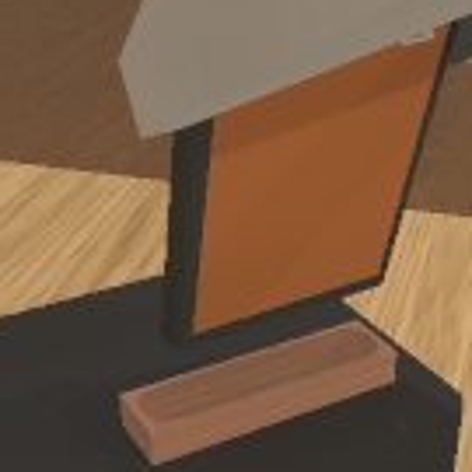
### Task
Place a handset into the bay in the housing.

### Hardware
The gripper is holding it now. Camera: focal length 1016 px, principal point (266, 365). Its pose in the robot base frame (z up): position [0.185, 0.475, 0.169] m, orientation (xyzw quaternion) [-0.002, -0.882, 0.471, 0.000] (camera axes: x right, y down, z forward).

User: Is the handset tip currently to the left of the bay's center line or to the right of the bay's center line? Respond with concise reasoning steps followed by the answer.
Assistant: Tip at (276, 307), bay at (262, 372)
Gap along the axis ≈ 13.1 mm
Pushed straight in, it lands at (276, 361)
Its miss has a component of 13.8 px to the right
Scale that way ≈ 4.81 px/mm
Offset = 13.8 / 4.81 = 2.9 mm
So: Right

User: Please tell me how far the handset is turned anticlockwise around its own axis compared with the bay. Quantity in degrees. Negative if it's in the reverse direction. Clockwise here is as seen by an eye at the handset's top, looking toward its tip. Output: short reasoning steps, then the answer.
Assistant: Across its tip, its midline runs from (169, 341) to (373, 275)
Matched to the bay, that would run from (169, 341) to (373, 275)
So it's rolled about 0°
So: 0

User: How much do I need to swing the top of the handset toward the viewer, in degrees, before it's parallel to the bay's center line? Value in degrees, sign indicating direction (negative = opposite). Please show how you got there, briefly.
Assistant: If it were straight, the handset would be seen about 60° from end-on
It's seen about 44° from end-on
Its top leans 60 - 44 = 16° toward the viewer, so its tip points away from the viewer
So: -16

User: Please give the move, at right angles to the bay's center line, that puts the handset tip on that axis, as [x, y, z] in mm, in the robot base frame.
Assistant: [2.9, 4.1, 0.0]

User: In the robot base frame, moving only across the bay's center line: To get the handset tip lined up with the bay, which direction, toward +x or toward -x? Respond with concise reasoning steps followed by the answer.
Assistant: Move to the right ≈ -2.9 mm, along [-1.00, 0.01, 0.00]
Move away from the viewer ≈ -4.1 mm, along [-0.01, -1.00, 0.00]
x: -2.9 × -1.0 + -4.1 × -0.01 = 2.9 mm
So: +x

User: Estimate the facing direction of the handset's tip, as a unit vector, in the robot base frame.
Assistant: [0.12, -0.27, -0.95]

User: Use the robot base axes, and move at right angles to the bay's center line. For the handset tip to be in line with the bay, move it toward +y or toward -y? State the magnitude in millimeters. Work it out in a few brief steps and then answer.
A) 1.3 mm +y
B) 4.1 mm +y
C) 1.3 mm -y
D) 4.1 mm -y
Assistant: Move to the right ≈ -2.9 mm, along [-1.00, 0.01, 0.00]
Move away from the viewer ≈ -4.1 mm, along [-0.01, -1.00, 0.00]
y: -2.9 × 0.01 + -4.1 × -1.0 = 4.1 mm
So: B

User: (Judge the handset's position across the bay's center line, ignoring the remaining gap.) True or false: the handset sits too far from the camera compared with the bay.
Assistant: True

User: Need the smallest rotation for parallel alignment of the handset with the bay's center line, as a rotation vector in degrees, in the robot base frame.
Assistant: [16, 7, 0]

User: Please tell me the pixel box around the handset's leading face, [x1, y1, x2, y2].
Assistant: [167, 270, 376, 347]

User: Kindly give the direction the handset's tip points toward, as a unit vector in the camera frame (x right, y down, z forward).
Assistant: [-0.12, 0.64, 0.76]

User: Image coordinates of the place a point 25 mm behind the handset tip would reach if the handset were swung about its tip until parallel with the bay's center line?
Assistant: (276, 192)
